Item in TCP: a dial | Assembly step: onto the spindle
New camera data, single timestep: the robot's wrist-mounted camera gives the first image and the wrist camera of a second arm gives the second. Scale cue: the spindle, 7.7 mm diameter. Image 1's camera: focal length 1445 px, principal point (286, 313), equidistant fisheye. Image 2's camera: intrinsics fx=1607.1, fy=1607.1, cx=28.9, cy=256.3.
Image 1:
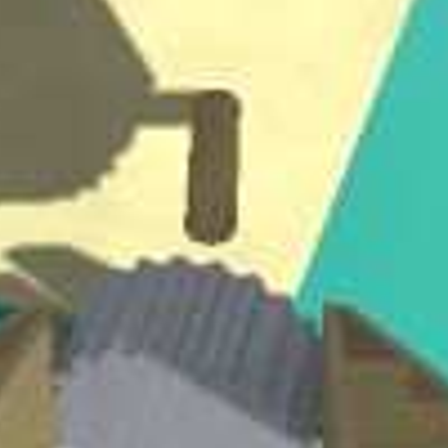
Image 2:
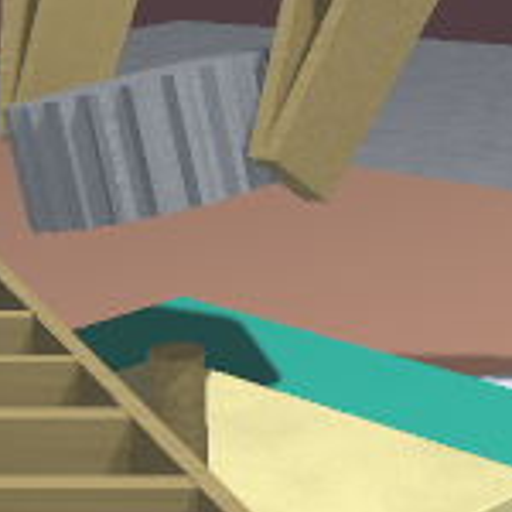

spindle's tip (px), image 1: (210, 227)
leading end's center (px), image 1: (205, 346)
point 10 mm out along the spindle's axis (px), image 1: (208, 277)
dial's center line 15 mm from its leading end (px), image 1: (176, 432)
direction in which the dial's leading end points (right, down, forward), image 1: [0.21, -0.74, 0.64]
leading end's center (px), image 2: (162, 198)
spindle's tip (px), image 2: (175, 351)
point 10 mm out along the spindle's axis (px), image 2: (172, 280)
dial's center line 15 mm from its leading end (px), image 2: (137, 85)
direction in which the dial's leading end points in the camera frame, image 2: [0.23, 0.96, 0.13]
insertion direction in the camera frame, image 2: [0.06, 0.96, 0.27]
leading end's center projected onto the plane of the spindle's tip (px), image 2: (169, 354)
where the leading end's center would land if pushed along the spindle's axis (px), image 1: (210, 234)
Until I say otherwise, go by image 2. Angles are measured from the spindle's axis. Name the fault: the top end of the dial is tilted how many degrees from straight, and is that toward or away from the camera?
7 degrees away from the camera
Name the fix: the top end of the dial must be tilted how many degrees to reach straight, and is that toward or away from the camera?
7 degrees toward the camera
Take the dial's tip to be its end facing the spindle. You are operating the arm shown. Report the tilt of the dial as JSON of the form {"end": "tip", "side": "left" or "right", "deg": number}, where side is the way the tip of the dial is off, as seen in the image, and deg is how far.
{"end": "tip", "side": "right", "deg": 10}
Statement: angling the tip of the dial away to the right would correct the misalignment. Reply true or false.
false
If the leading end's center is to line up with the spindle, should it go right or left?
right
